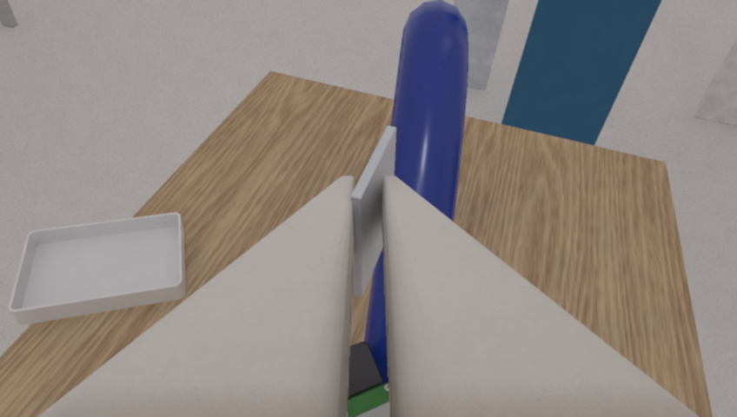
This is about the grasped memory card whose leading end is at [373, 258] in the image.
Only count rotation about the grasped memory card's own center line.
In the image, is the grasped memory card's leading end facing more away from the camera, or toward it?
away
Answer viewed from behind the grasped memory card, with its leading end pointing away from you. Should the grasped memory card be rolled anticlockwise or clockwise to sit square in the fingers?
anticlockwise
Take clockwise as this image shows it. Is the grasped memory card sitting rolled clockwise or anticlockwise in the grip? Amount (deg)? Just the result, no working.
18 degrees clockwise
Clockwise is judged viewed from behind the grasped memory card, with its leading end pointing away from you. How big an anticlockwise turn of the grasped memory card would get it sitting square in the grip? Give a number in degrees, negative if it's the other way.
18
